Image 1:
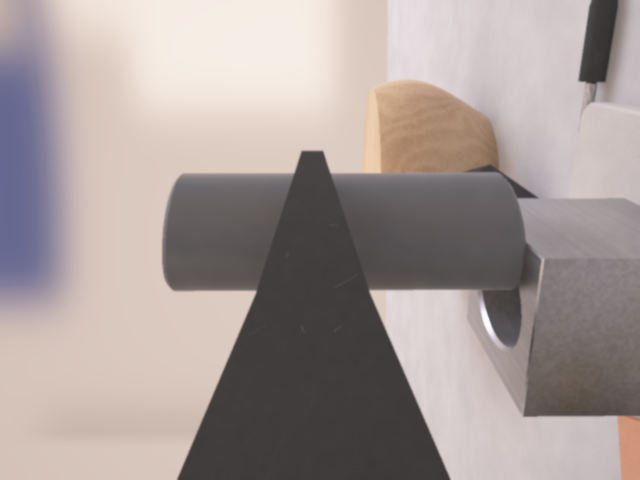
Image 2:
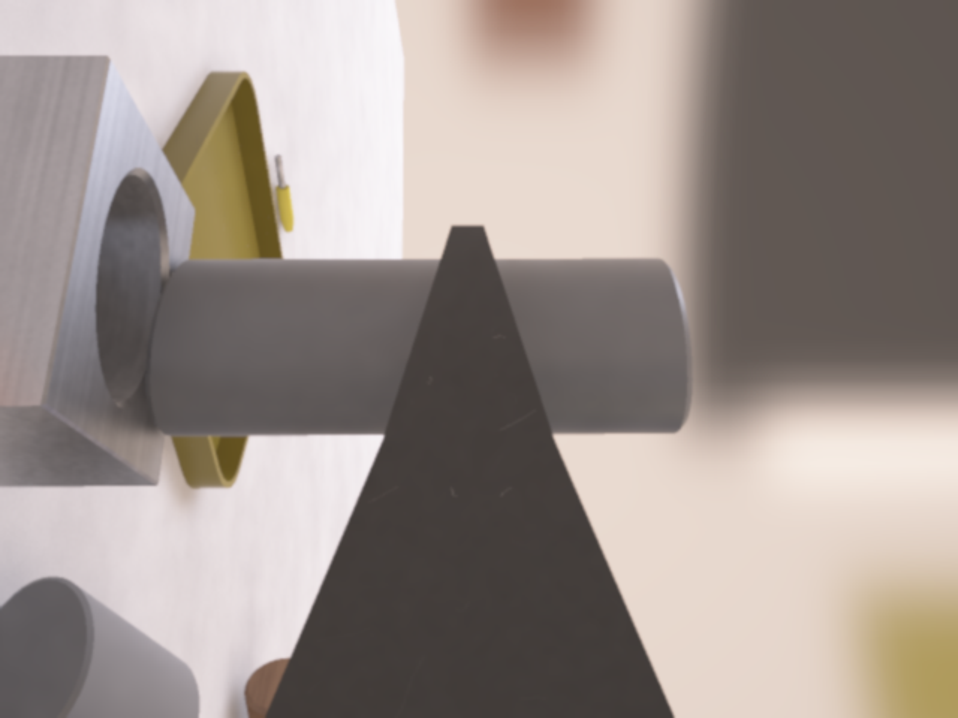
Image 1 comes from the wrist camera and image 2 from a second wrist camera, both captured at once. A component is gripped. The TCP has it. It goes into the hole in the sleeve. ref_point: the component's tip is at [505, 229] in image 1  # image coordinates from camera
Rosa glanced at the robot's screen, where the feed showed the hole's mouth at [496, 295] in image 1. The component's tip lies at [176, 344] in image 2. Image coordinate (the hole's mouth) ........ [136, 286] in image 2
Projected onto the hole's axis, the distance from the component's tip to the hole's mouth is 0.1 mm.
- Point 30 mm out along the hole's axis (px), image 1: [385, 295]
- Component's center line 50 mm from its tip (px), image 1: [309, 229]
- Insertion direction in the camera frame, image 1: [1.00, 0.00, 0.01]
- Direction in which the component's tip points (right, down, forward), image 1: [1.00, 0.00, 0.01]
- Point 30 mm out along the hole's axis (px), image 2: [338, 285]
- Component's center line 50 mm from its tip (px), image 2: [473, 343]
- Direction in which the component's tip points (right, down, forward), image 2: [-1.00, 0.00, -0.01]
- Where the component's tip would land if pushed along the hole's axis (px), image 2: [175, 344]
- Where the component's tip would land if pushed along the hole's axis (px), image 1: [506, 229]

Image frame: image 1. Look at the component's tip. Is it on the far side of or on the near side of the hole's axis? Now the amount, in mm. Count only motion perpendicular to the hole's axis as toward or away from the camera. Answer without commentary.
Near side, 8.2 mm

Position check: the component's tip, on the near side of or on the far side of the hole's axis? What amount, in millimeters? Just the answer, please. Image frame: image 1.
Near side, 8.2 mm

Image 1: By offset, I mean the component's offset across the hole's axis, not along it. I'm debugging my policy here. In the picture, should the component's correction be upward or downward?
Downward

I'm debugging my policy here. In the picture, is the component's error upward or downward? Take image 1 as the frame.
Upward

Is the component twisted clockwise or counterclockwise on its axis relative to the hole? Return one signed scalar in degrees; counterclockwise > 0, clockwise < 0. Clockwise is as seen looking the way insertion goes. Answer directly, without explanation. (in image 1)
-25
